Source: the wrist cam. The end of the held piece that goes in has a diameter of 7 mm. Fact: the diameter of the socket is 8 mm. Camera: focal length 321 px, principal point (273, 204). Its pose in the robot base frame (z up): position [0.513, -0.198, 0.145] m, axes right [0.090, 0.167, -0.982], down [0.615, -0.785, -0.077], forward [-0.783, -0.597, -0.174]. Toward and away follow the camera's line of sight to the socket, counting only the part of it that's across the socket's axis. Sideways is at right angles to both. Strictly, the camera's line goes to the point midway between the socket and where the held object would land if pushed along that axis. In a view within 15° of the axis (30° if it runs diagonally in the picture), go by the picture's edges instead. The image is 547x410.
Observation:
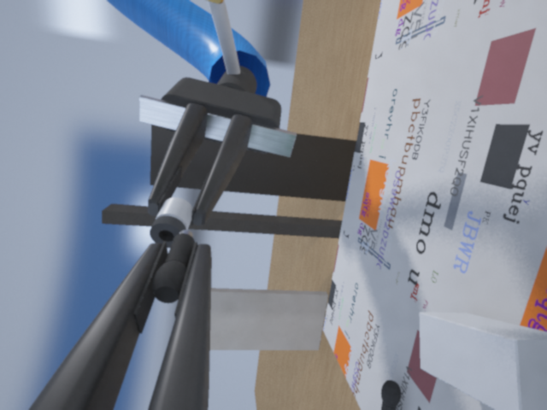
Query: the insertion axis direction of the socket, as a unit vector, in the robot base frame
[-0.99, 0.00, -0.14]
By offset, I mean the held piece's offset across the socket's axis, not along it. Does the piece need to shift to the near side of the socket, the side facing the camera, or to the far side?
far
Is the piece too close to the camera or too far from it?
Too close
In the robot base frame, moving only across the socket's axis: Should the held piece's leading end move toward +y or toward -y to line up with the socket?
-y
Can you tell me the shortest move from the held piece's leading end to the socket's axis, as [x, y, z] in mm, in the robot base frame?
[-1.6, -6.0, 11.1]
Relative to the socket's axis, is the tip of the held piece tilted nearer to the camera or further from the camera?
Further
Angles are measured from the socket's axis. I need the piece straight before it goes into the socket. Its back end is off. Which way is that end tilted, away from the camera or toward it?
Toward the camera.
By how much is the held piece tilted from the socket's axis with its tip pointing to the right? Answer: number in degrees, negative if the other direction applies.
-2
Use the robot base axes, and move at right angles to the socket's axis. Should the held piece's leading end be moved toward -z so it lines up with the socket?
No
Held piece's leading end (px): (186, 235)
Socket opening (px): (166, 236)
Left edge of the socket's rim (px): (158, 233)
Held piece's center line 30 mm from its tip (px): (172, 278)
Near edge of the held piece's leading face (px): (188, 230)
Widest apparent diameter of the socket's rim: 16 px
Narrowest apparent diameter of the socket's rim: 11 px
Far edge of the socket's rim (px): (164, 241)
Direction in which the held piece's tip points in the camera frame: [-0.03, -0.53, 0.85]
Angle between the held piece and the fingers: 0°
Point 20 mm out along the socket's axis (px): (153, 264)
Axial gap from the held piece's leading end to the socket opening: 3.3 mm
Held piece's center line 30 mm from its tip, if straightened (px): (167, 282)
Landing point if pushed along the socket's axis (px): (188, 230)
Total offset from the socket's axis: 12.7 mm
